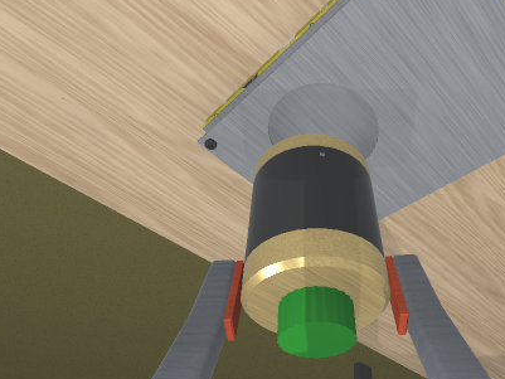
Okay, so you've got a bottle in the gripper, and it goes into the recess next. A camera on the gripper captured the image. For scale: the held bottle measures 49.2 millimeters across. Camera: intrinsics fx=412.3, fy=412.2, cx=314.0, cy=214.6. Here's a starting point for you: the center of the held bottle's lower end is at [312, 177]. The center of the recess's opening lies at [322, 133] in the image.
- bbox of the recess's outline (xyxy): [268, 83, 378, 174]
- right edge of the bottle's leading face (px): [363, 180]
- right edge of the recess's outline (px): [377, 139]
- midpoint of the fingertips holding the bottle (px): [314, 267]
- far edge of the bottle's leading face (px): [308, 213]
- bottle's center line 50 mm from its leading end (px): [314, 274]
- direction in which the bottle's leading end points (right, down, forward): [-0.02, -0.73, 0.68]
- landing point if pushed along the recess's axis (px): [318, 119]
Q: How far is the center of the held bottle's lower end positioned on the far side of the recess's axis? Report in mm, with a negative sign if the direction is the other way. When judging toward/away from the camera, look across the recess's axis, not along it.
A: -8.3
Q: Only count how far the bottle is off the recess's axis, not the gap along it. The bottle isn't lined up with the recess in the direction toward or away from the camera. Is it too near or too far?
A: Too near
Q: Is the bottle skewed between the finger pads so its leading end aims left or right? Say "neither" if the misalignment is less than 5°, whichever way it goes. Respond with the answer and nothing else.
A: neither
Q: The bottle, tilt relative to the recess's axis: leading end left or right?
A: left
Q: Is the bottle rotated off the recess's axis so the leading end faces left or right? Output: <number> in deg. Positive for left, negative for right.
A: 5
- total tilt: 5°
